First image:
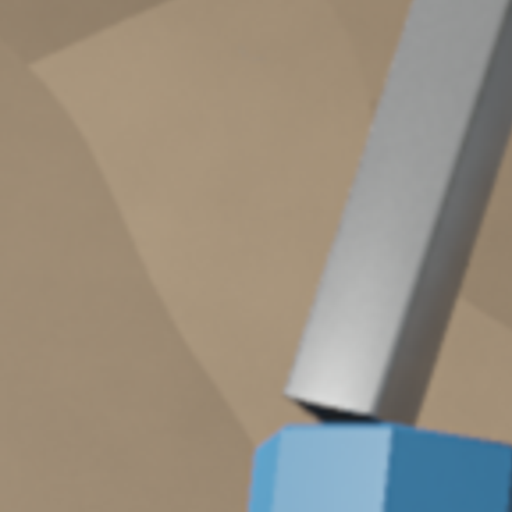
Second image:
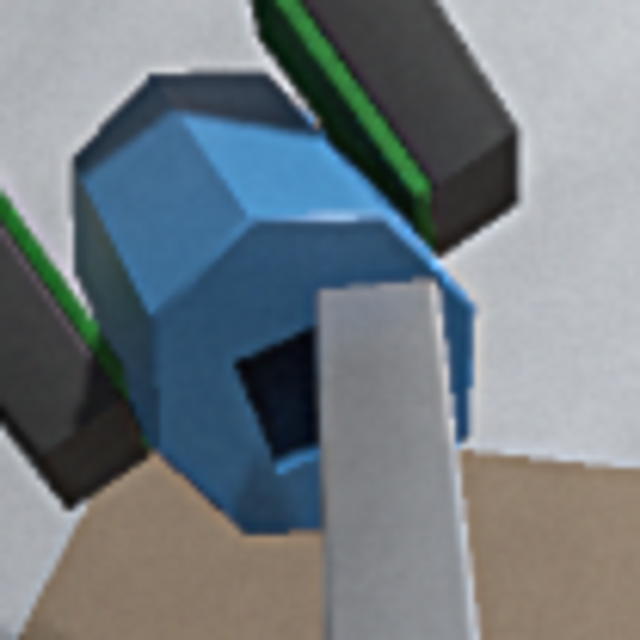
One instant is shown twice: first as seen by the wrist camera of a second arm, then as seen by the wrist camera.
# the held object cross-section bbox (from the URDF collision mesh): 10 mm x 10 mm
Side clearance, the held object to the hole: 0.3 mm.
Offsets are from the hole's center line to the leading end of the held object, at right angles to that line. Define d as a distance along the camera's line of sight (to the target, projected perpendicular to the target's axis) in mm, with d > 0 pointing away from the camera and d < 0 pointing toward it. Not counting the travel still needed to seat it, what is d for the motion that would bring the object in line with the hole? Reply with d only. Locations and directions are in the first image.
1.6

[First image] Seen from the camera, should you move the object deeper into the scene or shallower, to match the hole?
Deeper
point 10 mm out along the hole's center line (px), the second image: (337, 429)
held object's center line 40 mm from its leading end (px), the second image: (397, 560)
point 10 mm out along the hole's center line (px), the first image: (425, 356)
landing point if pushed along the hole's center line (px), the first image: (343, 448)
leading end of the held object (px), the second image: (381, 343)

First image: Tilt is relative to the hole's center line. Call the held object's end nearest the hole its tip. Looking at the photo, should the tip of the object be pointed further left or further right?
It should be pointed further right.

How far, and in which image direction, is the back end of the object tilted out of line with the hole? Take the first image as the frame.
12° to the right
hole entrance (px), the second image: (313, 392)
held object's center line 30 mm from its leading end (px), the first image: (444, 124)

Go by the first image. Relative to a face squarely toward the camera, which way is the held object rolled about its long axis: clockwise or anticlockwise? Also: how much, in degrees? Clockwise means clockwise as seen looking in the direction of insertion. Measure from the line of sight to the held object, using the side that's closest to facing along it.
clockwise, 27°
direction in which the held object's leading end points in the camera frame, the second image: [-0.01, -0.56, 0.83]
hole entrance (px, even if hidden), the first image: (414, 459)

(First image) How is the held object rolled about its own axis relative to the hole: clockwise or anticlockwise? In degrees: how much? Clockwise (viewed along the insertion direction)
clockwise, 15°

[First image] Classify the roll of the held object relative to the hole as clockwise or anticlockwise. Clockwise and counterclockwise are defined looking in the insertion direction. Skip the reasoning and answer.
clockwise

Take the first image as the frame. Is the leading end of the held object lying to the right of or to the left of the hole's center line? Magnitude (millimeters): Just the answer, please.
left, 6.8 mm
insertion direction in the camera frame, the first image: [-0.11, 0.99, -0.05]
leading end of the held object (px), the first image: (346, 420)
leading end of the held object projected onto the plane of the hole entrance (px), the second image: (374, 333)
